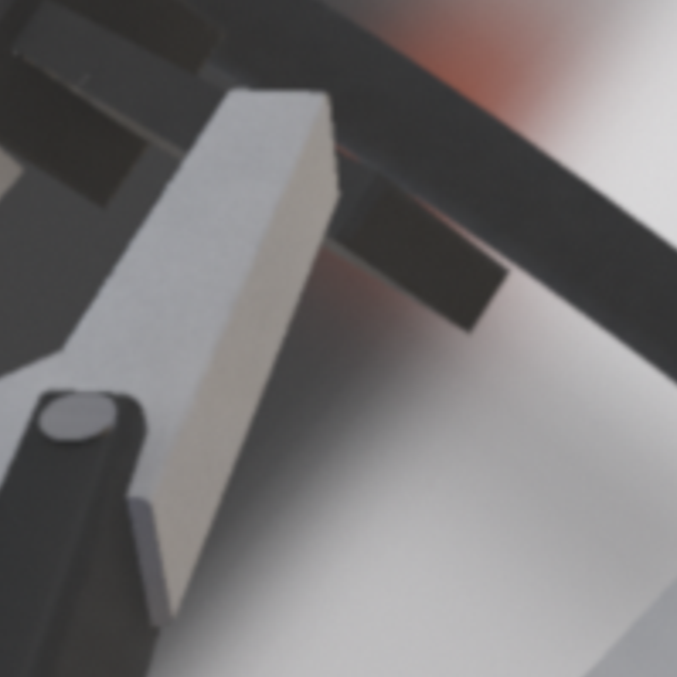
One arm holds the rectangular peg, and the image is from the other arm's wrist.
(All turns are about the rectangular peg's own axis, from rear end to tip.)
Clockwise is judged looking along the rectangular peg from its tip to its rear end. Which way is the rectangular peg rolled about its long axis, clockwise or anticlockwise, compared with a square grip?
Anticlockwise
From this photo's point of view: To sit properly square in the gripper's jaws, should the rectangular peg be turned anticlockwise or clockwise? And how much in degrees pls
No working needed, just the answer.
8° clockwise
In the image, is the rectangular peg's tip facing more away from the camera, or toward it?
Toward
